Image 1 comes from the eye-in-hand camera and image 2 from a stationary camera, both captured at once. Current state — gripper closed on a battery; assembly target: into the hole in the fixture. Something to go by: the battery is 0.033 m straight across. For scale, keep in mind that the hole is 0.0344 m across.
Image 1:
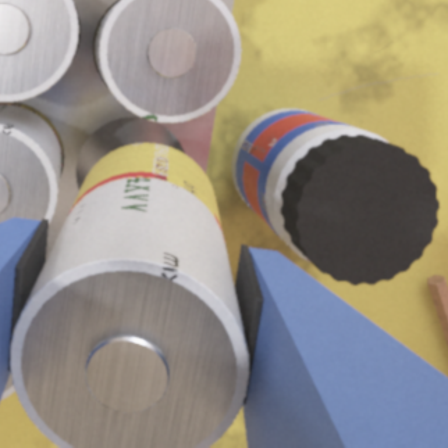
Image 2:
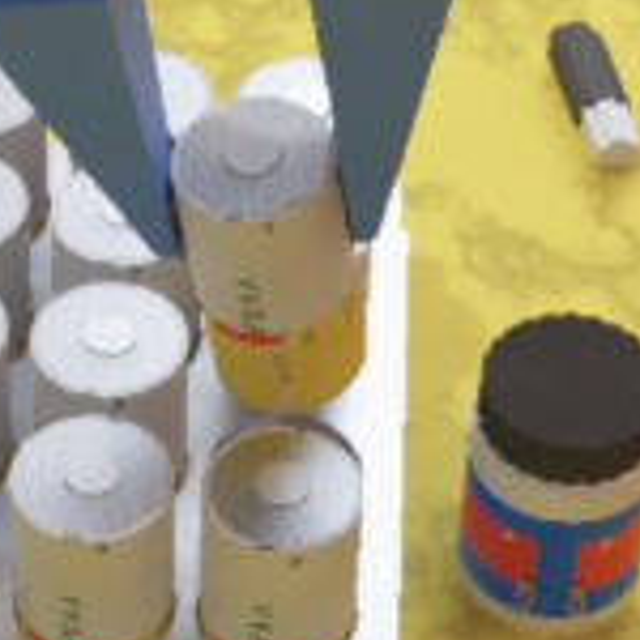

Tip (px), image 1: (147, 208)
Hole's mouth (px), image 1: (132, 172)
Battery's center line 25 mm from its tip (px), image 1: (141, 254)
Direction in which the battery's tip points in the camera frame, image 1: [0.07, -0.20, 0.98]
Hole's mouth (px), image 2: (286, 472)
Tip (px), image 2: (291, 351)
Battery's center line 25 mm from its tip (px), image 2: (276, 274)
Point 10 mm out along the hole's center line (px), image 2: (287, 441)
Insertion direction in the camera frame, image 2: [-0.03, 0.74, 0.67]
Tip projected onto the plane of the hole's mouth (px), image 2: (286, 471)
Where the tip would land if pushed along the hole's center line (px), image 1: (132, 171)

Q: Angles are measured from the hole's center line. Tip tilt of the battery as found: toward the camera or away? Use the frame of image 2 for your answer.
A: As found, the tip is tilted 5° away from the camera.

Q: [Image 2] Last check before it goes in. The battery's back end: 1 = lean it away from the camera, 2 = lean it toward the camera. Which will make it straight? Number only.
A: 1

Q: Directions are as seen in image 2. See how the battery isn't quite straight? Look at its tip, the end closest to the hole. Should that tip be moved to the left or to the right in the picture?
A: Left

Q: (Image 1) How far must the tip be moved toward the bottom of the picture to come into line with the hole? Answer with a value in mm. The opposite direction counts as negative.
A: +0.2
